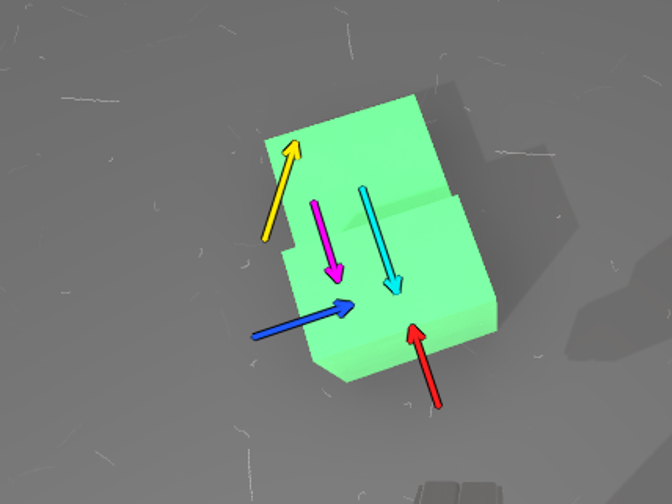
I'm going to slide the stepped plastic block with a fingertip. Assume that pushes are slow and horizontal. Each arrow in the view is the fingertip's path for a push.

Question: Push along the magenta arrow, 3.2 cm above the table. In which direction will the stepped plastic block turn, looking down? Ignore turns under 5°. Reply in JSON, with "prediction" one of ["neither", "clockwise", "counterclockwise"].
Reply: {"prediction": "counterclockwise"}

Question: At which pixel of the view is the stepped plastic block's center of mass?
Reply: (385, 251)

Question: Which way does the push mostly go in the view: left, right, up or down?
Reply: down

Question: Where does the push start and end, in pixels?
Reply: From (313, 202) to (337, 280)
